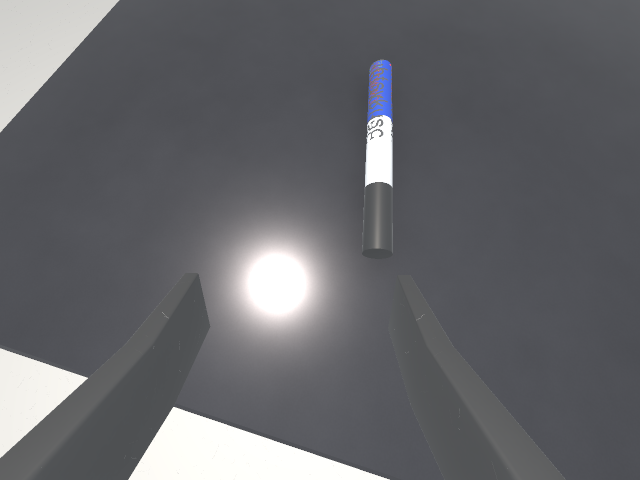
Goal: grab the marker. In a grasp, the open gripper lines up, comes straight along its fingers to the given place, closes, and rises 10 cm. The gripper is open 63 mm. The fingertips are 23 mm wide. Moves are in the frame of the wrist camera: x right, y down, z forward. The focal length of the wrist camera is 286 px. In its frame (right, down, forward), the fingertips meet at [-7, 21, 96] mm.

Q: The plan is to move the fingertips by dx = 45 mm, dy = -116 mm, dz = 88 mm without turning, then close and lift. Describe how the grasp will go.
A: It's held firmly, and lifts cleanly.
